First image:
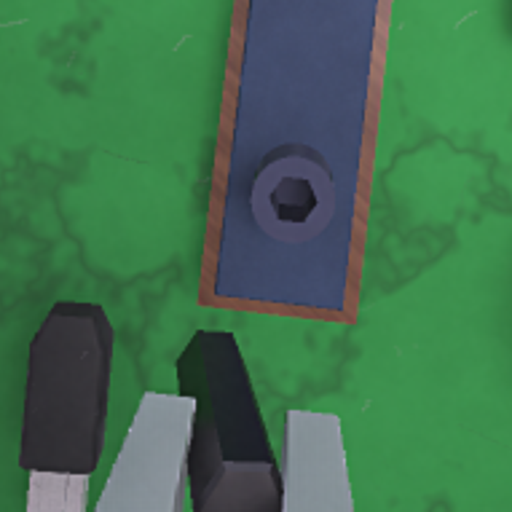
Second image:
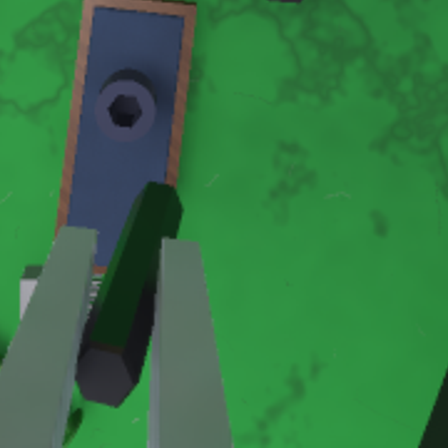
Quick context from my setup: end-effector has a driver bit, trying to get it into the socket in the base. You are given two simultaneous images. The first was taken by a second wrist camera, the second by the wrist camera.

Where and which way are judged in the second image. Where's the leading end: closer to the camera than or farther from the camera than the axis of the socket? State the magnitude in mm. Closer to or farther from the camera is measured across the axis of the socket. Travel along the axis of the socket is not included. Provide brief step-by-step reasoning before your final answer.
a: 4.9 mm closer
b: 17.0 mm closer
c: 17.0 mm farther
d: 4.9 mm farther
The second image: leading end at (159, 202), socket at (125, 111)
The first image: leading end at (210, 362), socket at (293, 199)
Let g be the gap along the axis, d the offset away from the second image's camera, and s the offset to the right in the second image
s ≈ 10.5 mm
In the second image it looks 14.6 mm out along the axis: 0.31 g + 0.95 d - 0.08 s = 14.6
In the first image it looks 21.1 mm out along the axis: 0.27 g - 0.96 d - 0.1 s = 21.1
Solving: g = 64.7 mm, d = -4.9 mm
Final answer: a

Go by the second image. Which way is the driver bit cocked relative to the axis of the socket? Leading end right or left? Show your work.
Leading end at (159, 202)
30 mm back along its center line: (122, 317)
If it were straight, that would be at (156, 297)
The difference has a component of 31.3 px left
At about 6.82 px/mm, that's 31.3 / 6.82 = 4.6 mm
Its back end leans asin(4.6 / 30) = 9° that way, so its leading end points right
Final answer: right

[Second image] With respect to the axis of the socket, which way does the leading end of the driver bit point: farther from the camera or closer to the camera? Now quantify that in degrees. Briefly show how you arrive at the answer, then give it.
If it were straight, the driver bit would be seen about 24° from end-on
It's seen about 32° from end-on
Its back end leans 32 - 24 = 8° farther from the camera, so its leading end points closer to the camera
Final answer: 8 degrees closer

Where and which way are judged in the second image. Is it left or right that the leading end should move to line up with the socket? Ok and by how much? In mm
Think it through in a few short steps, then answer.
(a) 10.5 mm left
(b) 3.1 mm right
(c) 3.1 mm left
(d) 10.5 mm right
Leading end at (159, 202), socket at (125, 111)
Gap along the axis ≈ 64.3 mm
Pushed straight in, it lands at (163, 98)
Its miss has a component of 36.4 px right
Scale that way ≈ 3.47 px/mm
Offset = 36.4 / 3.47 = 10.5 mm
Final answer: a
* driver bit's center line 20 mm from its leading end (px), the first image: (223, 422)
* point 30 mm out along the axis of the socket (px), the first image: (292, 250)
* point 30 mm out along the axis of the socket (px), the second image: (116, 151)
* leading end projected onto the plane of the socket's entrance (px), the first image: (240, 216)

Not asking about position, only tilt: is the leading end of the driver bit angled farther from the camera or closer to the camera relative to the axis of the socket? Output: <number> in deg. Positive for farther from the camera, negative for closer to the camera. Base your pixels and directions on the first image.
7

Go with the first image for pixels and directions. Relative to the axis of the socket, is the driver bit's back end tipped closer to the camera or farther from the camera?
closer
